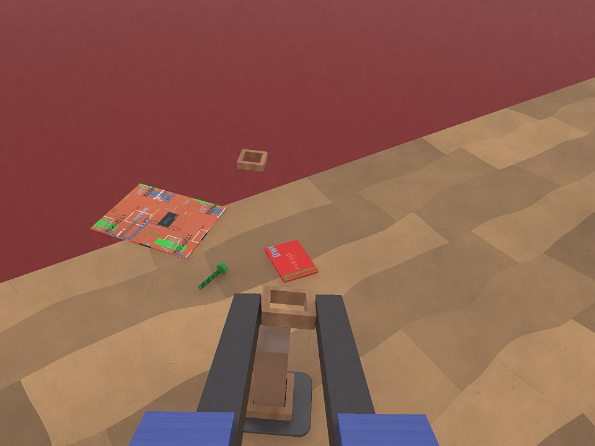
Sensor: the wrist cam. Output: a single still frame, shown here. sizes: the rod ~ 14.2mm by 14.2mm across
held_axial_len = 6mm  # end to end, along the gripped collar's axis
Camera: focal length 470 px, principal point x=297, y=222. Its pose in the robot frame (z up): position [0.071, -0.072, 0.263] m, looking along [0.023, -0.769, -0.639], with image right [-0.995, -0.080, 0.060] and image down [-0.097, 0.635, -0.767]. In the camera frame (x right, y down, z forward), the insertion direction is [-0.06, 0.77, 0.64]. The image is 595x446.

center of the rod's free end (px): x=273, y=337
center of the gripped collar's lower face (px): x=286, y=313
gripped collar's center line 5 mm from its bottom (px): x=288, y=302
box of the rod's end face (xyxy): [254, 322, 290, 353]
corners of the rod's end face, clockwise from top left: x=258, y=322, x=290, y=325, x=288, y=353, x=254, y=350
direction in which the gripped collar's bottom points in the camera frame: [-0.13, 0.93, 0.33]
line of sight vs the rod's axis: 36°
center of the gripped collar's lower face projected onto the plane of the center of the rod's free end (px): x=285, y=332
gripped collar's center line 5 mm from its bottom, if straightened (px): x=287, y=305
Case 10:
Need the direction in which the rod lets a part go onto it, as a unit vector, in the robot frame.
[0.00, 0.00, -1.00]
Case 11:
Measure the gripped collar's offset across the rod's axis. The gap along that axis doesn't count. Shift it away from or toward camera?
Toward
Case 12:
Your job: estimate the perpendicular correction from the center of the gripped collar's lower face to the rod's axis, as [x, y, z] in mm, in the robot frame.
[5.0, 3.4, 0.0]
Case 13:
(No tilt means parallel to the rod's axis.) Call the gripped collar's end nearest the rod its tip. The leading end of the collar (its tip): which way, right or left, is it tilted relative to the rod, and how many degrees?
Left, 4°
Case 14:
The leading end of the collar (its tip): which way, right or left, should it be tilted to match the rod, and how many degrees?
Right, 4°
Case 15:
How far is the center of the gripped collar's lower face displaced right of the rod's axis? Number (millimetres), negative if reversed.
5.2
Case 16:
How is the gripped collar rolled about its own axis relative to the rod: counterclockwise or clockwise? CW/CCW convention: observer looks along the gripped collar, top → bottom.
counterclockwise
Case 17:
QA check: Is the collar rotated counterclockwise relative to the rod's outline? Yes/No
Yes
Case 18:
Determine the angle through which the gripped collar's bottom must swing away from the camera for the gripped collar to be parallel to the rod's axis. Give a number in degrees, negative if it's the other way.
20
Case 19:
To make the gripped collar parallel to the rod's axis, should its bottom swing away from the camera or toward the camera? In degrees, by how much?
away, 20°
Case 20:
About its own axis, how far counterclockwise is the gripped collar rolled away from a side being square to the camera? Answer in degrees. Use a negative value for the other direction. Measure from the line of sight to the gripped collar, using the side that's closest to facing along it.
5
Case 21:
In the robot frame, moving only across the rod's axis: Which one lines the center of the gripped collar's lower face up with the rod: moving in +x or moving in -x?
+x
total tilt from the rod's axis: 20°
